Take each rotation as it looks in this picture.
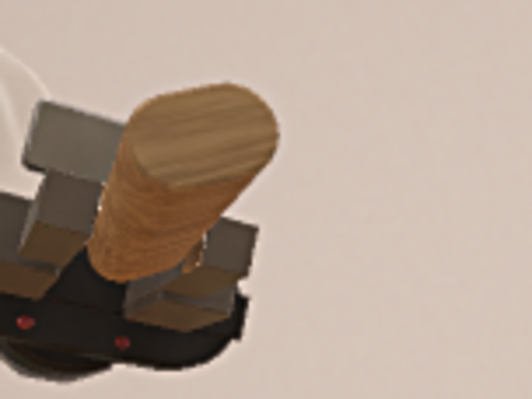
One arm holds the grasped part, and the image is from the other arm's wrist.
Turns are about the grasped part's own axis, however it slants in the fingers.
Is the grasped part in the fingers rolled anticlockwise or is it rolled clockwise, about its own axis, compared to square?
anticlockwise
